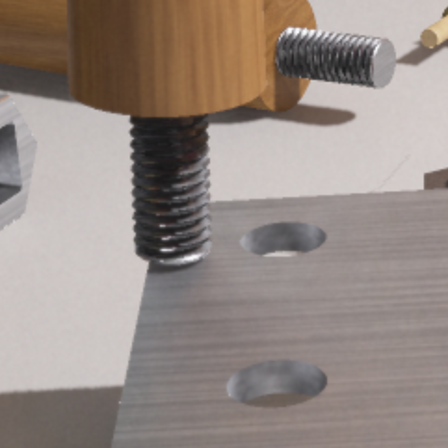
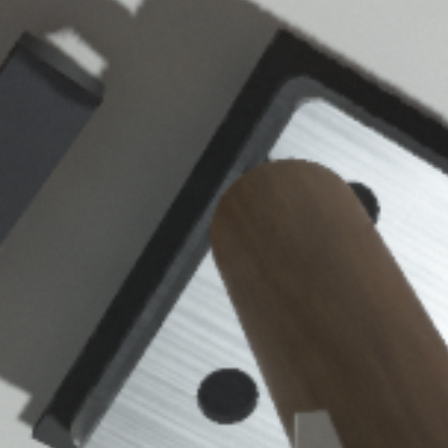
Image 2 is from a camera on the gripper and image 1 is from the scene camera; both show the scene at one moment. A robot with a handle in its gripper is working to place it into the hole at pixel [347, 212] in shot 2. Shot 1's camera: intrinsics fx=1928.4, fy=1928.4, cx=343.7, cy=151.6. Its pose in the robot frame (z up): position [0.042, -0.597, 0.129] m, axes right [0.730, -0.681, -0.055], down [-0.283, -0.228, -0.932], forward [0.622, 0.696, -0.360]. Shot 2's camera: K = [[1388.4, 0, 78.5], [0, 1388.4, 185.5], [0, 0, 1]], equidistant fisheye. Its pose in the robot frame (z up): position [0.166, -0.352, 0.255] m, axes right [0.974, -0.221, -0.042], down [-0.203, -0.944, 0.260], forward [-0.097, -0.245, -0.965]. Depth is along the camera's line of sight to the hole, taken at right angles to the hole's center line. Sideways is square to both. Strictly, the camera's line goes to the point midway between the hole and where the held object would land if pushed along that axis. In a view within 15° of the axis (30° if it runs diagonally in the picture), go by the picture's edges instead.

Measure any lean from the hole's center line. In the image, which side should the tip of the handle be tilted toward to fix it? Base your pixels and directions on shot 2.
Right
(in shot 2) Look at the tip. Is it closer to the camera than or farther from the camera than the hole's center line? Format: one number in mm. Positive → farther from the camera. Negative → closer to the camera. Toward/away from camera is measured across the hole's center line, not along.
-8.8
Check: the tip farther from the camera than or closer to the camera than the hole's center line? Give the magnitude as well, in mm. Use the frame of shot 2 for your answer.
closer, 8.8 mm
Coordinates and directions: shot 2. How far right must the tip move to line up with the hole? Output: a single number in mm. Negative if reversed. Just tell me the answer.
+11.4
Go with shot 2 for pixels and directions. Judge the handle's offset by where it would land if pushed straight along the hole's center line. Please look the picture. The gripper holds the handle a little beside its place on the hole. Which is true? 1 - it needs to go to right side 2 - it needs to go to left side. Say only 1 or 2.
1
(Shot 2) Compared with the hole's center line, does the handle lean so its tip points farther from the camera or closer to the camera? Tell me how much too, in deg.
closer, 2°
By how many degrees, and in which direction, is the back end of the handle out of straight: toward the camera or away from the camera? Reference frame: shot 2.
2°, away from the camera
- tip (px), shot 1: (172, 250)
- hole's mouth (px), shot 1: (283, 239)
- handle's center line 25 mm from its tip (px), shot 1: (167, 61)
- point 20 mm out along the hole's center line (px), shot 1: (272, 91)
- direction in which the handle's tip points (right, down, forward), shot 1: [0.00, 0.94, 0.34]
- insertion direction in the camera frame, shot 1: [0.06, 0.93, 0.36]
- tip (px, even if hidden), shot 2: (267, 194)
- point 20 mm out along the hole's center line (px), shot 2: (366, 247)
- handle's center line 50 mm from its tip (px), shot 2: (320, 298)
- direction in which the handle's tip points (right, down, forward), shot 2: [-0.02, -0.27, 0.96]
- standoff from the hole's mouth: 1.0 mm
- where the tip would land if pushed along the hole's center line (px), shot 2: (266, 192)
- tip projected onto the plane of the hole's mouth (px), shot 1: (173, 258)
